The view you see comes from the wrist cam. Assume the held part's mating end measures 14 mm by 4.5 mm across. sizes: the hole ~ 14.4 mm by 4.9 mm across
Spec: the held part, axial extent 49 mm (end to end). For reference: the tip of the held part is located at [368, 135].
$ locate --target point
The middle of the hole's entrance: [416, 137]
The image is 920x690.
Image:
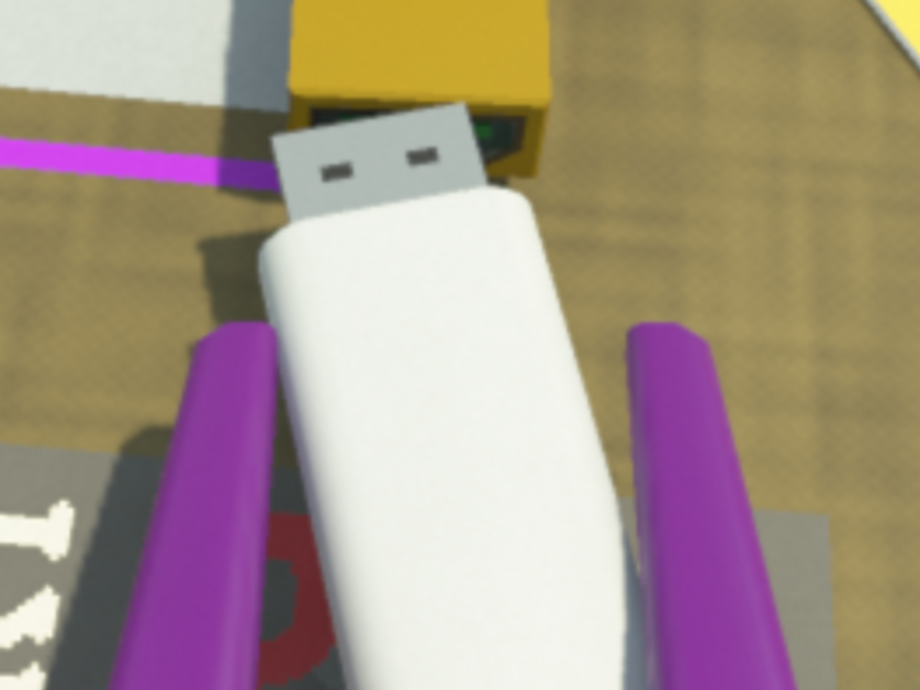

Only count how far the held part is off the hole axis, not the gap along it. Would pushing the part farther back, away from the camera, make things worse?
No
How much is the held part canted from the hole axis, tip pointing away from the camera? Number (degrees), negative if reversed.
-0.8
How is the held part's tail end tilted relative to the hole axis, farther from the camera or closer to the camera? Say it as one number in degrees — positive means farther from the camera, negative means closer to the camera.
0.8
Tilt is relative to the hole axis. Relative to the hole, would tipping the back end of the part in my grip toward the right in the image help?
No
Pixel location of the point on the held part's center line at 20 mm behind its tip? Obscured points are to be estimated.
[427, 368]
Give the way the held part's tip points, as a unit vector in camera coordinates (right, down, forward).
[-0.22, -0.80, 0.56]
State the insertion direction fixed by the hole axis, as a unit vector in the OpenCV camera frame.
[0.00, -0.81, 0.59]
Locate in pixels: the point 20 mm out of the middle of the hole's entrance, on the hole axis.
[413, 366]
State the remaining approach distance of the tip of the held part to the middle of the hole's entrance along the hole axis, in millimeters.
3 mm
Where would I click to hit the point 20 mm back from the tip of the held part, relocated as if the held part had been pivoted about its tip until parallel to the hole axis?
[362, 371]
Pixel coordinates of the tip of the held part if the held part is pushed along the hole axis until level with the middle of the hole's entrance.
[369, 106]
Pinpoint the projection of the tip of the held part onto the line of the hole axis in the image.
[415, 166]
